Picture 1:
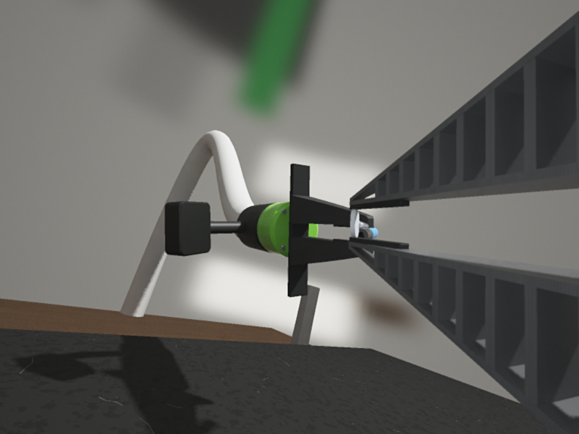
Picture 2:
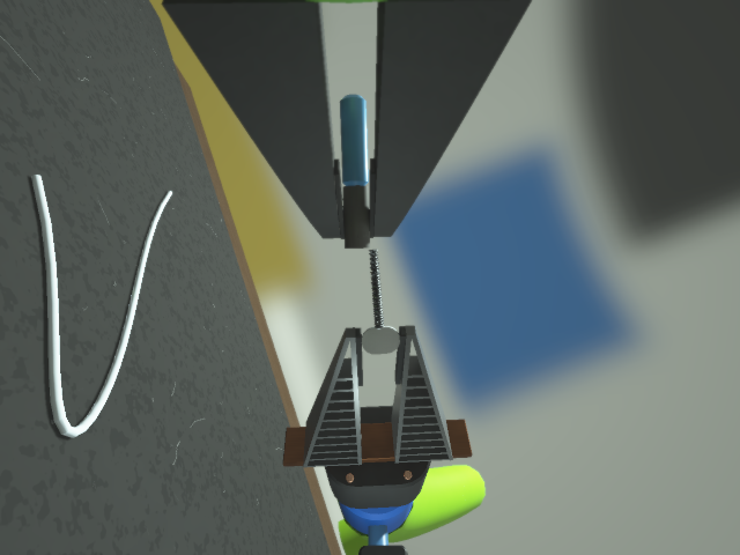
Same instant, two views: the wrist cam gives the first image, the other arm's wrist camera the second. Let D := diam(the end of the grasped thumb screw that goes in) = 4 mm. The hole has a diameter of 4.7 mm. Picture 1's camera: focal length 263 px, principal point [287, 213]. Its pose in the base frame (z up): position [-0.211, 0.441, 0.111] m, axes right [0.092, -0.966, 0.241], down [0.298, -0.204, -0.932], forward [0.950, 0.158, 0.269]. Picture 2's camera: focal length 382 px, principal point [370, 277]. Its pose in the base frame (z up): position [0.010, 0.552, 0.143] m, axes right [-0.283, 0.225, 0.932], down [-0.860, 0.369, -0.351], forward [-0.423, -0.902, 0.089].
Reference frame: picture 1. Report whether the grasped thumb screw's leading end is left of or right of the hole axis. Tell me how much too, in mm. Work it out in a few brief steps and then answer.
Tip at [365, 226], hole at [360, 235]
Gap along the axis ≈ 0.8 mm
Pushed straight in, it lands at [365, 226]
Its miss has a component of 4.8 px right
Scale that way ≈ 1.58 px/mm
Offset = 4.8 / 1.58 = 3.0 mm
Answer: Right, 3.0 mm
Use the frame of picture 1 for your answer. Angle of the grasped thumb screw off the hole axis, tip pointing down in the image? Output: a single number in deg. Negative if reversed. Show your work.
Tip at [365, 226]
30 mm back along its center line: [356, 223]
If it were straight, that would be at [356, 226]
The difference has a component of 3.0 px up in the image
At about 1.85 px/mm, that's 3.0 / 1.85 = 1.6 mm
Its back end leans asin(1.6 / 30) = 3° that way, so its tip points down in the image
Answer: +3
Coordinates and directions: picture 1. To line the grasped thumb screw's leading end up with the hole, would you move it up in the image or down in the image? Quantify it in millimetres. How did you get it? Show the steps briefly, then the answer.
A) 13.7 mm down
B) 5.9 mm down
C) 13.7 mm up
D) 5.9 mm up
Tip at [365, 226], hole at [360, 235]
Gap along the axis ≈ 0.8 mm
Pushed straight in, it lands at [365, 226]
Its miss has a component of 9.1 px up in the image
Scale that way ≈ 1.54 px/mm
Offset = 9.1 / 1.54 = 5.9 mm
Answer: B
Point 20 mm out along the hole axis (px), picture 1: [354, 236]
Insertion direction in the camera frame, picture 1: [0.43, 0.04, 0.90]
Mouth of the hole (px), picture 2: [357, 248]
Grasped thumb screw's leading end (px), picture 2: [373, 249]
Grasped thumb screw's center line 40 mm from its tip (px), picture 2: [381, 351]
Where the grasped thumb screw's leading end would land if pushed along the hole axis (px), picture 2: [373, 247]
